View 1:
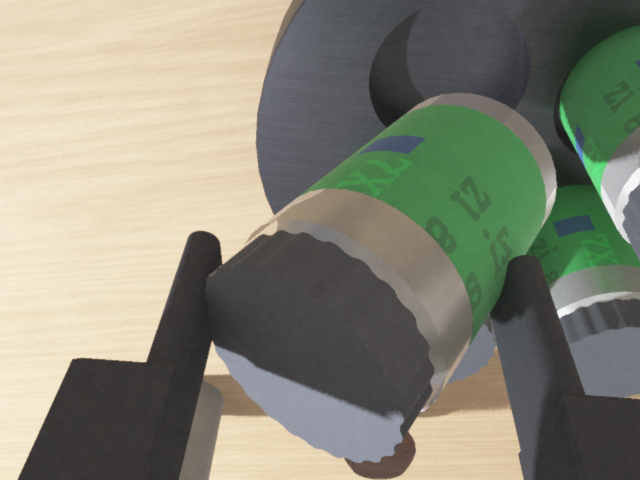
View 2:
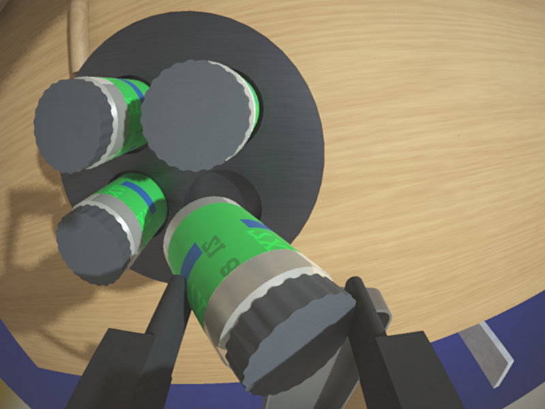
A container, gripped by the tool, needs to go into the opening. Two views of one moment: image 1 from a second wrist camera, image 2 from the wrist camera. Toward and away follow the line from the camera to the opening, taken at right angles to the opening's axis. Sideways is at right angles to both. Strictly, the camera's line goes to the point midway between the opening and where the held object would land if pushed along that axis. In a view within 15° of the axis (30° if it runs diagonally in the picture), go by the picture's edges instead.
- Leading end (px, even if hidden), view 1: [467, 174]
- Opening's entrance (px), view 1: [448, 81]
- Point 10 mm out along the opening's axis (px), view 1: [451, 95]
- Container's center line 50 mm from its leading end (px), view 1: [384, 266]
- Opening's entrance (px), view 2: [222, 208]
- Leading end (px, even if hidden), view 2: [207, 239]
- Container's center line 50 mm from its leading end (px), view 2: [251, 291]
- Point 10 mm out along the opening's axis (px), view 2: [219, 213]
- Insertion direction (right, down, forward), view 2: [-0.01, -0.36, 0.93]
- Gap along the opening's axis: 52.5 mm
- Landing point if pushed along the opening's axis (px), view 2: [221, 204]
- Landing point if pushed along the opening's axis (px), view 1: [446, 88]
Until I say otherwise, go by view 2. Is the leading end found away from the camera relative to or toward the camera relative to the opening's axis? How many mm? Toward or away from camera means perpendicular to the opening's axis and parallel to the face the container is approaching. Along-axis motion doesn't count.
Toward, 2.6 mm
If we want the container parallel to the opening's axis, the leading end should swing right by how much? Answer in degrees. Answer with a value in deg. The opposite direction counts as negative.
31
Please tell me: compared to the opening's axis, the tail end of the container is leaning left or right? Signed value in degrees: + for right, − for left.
31
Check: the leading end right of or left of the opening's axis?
Left
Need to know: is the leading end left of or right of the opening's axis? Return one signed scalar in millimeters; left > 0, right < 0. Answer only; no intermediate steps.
1.2
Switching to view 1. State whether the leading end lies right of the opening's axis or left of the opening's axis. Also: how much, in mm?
Left, 1.2 mm
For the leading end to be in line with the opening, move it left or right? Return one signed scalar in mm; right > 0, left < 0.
1.2
